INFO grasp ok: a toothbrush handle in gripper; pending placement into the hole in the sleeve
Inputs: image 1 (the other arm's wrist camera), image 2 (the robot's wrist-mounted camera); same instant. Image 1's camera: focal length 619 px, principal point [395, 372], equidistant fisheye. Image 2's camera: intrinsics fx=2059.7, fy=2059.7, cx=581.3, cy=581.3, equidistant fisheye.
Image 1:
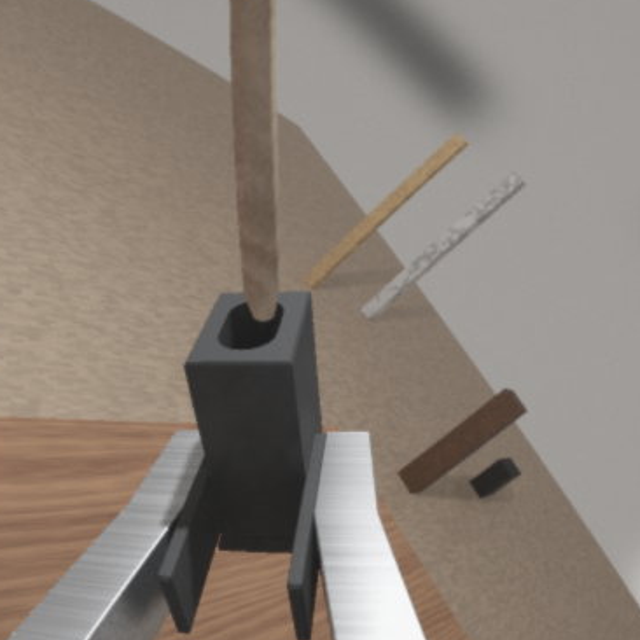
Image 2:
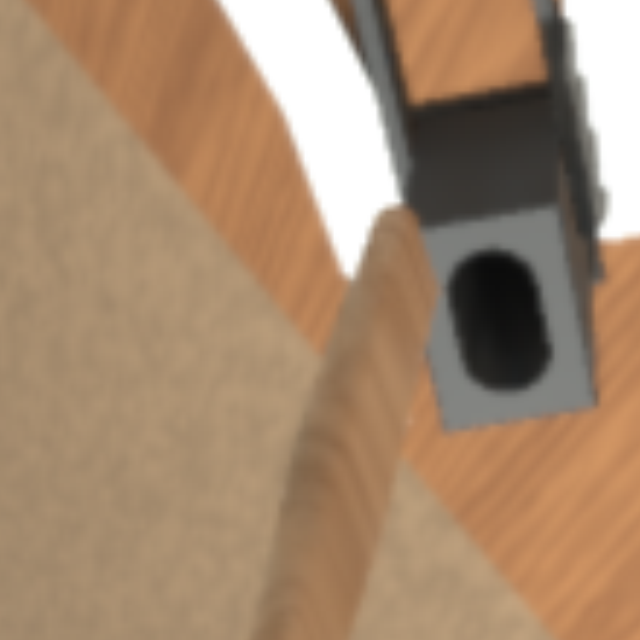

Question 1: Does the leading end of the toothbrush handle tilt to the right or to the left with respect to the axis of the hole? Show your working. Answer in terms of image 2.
Leading end at [409, 241]
50 mm back along its center line: [335, 502]
If it were straight, that would be at [364, 497]
The difference has a component of 28.7 px to the left
At about 14.56 px/mm, that's 28.7 / 14.56 = 2.0 mm
Its rear end leans asin(2.0 / 50) = 2° that way, so its leading end points to the right
=> Right

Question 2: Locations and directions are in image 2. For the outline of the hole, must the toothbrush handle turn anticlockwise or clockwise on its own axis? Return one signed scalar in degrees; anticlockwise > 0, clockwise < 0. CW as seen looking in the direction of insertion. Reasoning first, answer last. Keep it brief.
Across its leading end, its midline runs from [396, 245] to [422, 238]
Matched to the hole, that would run from [395, 243] to [422, 239]
So it's rolled about 6° anticlockwise
=> -6

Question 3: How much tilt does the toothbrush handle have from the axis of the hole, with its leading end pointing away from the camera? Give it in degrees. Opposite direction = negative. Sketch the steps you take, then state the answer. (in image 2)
If it were straight, the toothbrush handle would be seen about 21° from end-on
It's seen about 22° from end-on
Its rear end leans 22 - 21 = 1° further from the camera, so its leading end points nearer to the camera
=> -1

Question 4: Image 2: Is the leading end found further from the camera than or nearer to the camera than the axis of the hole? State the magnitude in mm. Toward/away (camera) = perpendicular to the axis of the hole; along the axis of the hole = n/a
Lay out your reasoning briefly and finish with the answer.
Image 2: leading end at [409, 241], hole at [499, 321]
Image 1: leading end at [265, 308], hole at [251, 323]
Let g be the gap along the axis, d the offset away from image 2's camera, and s the offset to the right in image 2
s ≈ -9.2 mm
In image 2 it looks -6.8 mm out along the axis: 0.39 g + 0.92 d + 0.06 s = -6.8
In image 1 it looks 1.6 mm out along the axis: 0.88 g + 0.4 d + 0.26 s = 1.6
Solving: g = 9.4 mm, d = -10.8 mm
=> 10.8 mm nearer
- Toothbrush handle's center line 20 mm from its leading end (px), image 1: [256, 151]
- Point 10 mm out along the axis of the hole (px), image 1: [244, 263]
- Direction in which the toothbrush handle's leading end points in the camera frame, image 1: [-0.04, 0.83, 0.56]
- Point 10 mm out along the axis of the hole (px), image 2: [497, 363]
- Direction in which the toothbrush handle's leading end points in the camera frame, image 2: [0.03, -0.50, 0.86]
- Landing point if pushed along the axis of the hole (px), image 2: [415, 206]
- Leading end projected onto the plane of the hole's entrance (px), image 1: [273, 371]
